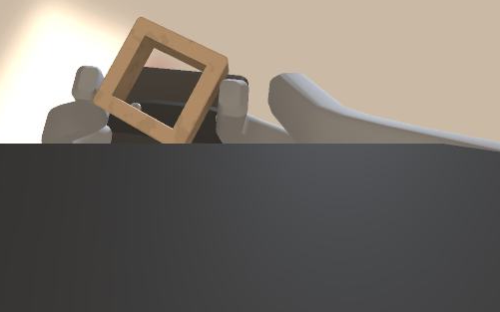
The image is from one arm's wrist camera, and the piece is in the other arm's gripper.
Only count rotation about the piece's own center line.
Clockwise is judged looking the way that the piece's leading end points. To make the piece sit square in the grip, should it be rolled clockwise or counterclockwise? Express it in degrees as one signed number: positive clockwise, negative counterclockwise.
22.2

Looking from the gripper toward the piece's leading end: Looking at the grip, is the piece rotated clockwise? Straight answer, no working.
no
